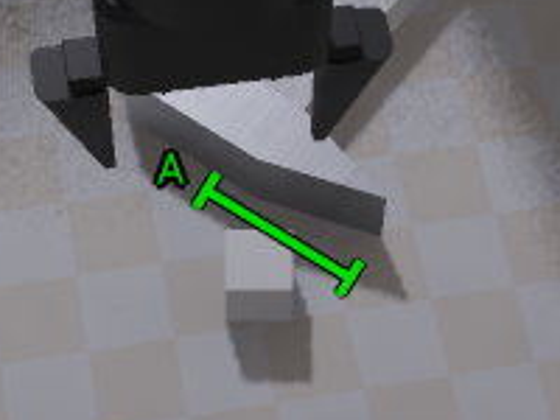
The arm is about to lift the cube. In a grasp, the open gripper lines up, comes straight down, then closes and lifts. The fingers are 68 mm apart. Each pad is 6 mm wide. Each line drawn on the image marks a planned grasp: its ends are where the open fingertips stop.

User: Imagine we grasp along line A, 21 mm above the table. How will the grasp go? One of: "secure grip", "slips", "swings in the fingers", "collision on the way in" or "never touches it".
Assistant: slips
